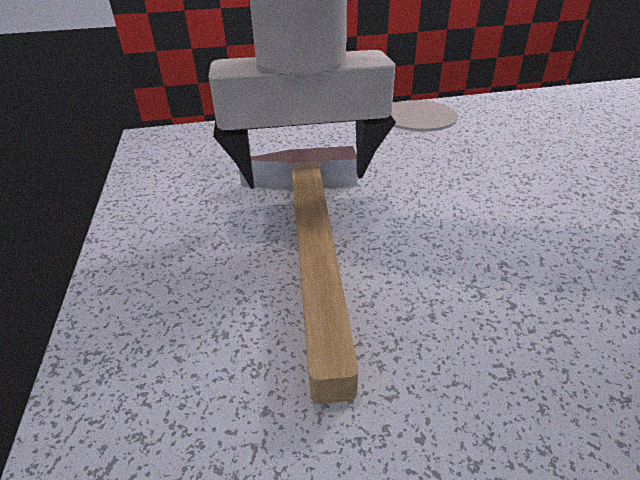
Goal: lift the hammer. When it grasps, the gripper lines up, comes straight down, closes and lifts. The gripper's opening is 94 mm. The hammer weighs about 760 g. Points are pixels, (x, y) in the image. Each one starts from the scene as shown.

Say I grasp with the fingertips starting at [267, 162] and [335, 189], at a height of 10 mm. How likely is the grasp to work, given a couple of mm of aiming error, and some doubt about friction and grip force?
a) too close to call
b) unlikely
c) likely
a

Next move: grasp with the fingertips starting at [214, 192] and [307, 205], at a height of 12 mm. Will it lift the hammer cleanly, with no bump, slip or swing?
No
